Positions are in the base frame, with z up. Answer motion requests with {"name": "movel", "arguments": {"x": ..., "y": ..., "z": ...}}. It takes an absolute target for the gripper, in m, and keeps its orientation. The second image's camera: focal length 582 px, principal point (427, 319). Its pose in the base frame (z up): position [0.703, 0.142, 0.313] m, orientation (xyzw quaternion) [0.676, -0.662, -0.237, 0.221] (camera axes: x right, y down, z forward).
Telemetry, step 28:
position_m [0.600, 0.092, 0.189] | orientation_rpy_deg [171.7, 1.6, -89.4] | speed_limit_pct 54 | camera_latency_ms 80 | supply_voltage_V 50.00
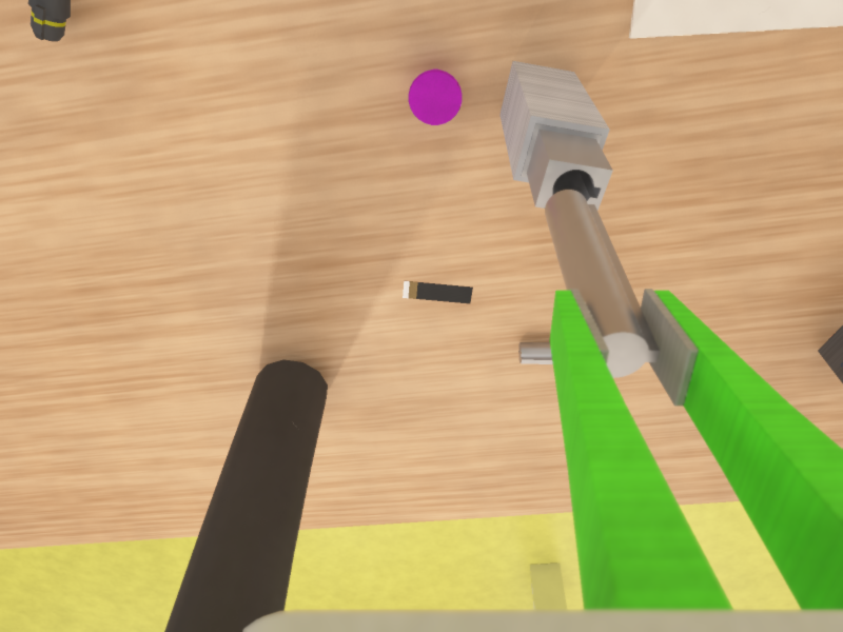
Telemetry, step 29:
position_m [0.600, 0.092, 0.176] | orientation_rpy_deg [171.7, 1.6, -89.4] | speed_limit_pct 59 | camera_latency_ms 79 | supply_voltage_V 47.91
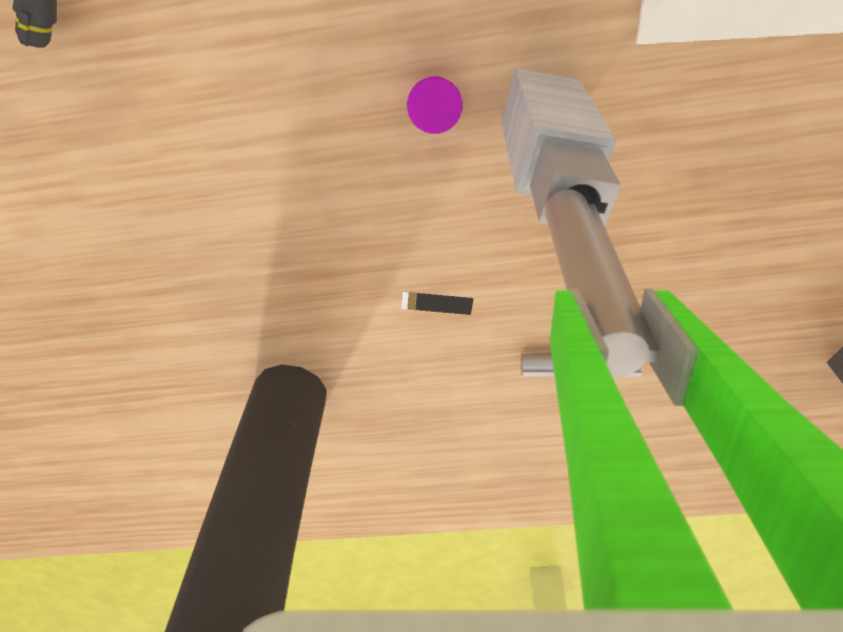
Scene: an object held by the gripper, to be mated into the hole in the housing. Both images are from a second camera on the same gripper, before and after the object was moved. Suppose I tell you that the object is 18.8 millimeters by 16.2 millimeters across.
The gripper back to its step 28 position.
{"name": "movel", "arguments": {"x": 0.600, "y": 0.092, "z": 0.189}}

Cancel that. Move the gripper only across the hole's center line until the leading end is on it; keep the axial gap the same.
{"name": "movel", "arguments": {"x": 0.601, "y": 0.087, "z": 0.176}}

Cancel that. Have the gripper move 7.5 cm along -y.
{"name": "movel", "arguments": {"x": 0.600, "y": 0.017, "z": 0.176}}
